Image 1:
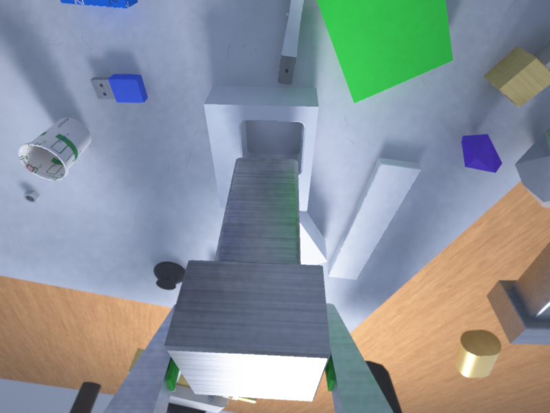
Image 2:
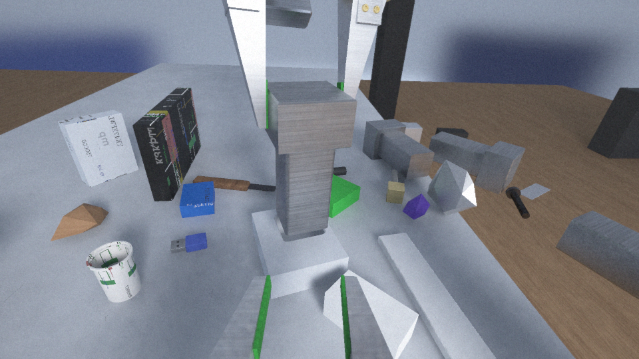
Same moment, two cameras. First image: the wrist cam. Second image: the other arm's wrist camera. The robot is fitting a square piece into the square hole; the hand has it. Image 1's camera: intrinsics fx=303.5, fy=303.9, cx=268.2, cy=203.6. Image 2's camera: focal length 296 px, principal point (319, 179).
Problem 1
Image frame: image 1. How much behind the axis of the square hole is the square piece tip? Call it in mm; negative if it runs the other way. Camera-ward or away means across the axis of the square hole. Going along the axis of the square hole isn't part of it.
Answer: +13
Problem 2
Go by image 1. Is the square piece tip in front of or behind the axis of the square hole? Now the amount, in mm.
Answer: 13 mm behind
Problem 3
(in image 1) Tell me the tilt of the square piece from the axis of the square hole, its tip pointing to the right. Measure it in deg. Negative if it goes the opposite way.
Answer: -1
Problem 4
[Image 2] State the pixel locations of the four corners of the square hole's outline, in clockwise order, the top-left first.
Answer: (274, 215), (311, 208), (325, 232), (284, 241)
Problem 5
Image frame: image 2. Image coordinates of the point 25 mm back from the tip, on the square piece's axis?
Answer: (302, 193)
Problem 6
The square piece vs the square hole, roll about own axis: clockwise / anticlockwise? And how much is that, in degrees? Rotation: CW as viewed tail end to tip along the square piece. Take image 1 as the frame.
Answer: 0°
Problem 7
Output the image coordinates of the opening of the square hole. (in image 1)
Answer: (271, 149)
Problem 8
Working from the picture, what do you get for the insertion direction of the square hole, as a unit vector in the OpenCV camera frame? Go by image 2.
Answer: [-0.04, 0.86, 0.51]
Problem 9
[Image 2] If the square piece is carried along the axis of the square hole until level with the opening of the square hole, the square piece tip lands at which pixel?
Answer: (301, 233)
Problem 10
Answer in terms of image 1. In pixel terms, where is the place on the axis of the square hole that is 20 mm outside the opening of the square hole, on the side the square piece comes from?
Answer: (269, 170)
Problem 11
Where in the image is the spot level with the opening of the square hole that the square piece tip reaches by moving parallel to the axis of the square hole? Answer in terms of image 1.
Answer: (268, 166)
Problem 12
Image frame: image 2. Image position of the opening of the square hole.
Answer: (299, 223)
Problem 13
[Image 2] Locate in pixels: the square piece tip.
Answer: (301, 218)
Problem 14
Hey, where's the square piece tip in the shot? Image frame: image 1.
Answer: (266, 182)
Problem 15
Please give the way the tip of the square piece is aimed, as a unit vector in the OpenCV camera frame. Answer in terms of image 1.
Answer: [0.05, -0.70, 0.71]
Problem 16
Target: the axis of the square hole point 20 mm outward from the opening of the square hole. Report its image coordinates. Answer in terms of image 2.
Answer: (299, 205)
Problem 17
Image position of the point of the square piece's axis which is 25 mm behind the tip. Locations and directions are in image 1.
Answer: (264, 212)
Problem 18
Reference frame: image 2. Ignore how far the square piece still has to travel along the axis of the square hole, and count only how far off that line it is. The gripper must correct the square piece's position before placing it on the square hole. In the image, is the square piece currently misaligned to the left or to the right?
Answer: To the right
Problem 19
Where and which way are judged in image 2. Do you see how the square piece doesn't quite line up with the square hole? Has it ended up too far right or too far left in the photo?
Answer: It's ended up too far right.
